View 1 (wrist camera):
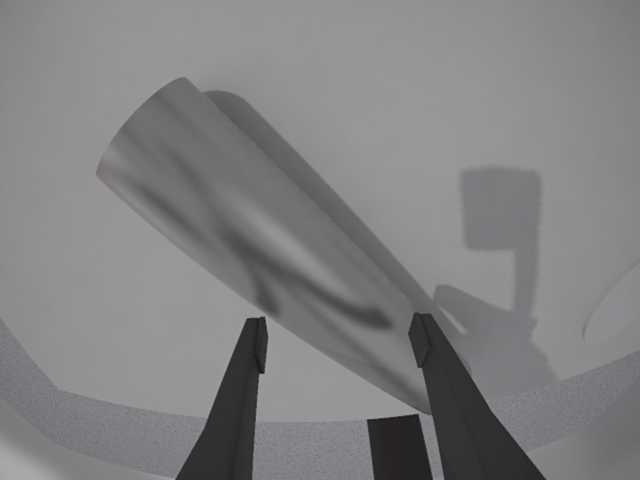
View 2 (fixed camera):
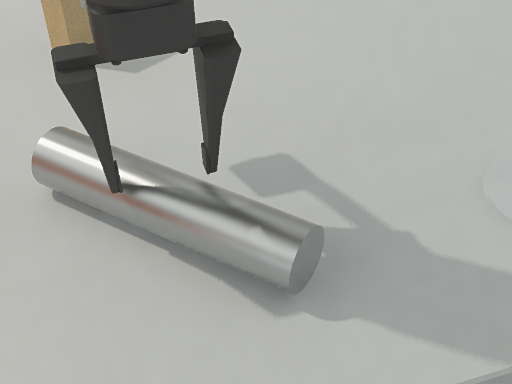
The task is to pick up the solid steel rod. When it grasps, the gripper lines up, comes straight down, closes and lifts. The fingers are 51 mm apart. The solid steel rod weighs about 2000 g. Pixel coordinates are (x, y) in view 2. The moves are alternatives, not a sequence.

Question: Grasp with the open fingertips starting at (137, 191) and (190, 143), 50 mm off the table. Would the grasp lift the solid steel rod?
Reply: No.

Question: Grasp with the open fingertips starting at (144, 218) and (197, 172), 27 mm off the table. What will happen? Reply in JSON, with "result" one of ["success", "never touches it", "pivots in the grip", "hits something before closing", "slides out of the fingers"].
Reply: {"result": "slides out of the fingers"}
